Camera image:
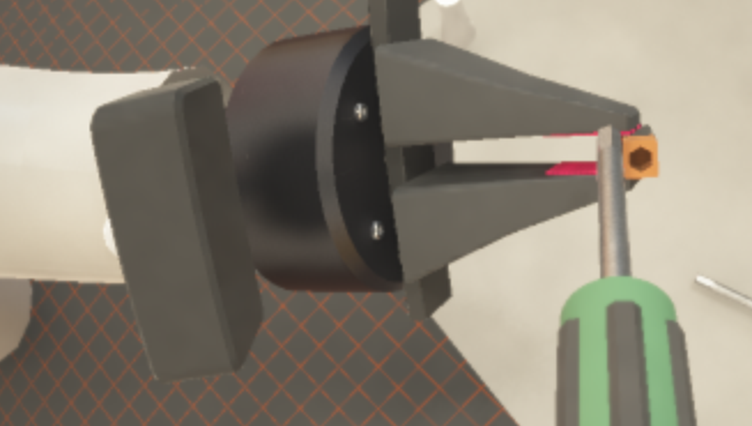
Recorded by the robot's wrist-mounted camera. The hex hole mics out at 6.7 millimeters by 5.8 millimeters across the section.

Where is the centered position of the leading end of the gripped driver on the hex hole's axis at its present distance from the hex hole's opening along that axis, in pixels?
(643, 169)

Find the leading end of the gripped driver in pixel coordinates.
(608, 135)

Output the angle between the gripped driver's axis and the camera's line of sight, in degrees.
30°

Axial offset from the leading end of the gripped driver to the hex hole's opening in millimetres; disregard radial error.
Hard to tell from nearly end-on: about 9 to 30 mm. A look from the side would help.

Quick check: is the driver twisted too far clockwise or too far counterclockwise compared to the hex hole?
clockwise

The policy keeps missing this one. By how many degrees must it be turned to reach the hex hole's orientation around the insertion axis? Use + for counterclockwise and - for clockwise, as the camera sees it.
13°

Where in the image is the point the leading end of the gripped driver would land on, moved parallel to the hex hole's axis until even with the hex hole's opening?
(608, 127)

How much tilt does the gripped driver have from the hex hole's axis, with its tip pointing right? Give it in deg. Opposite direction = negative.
-1

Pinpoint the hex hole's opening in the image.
(640, 159)

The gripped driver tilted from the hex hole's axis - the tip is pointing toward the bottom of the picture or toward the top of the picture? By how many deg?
Up, 21°

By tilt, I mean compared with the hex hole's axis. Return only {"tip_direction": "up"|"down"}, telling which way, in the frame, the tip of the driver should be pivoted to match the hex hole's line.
{"tip_direction": "down"}

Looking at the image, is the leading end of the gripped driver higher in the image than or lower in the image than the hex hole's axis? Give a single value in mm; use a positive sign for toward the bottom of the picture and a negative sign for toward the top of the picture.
-8

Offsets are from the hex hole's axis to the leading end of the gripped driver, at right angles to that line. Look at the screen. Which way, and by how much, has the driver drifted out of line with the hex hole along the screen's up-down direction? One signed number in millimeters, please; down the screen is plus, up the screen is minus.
-8 mm
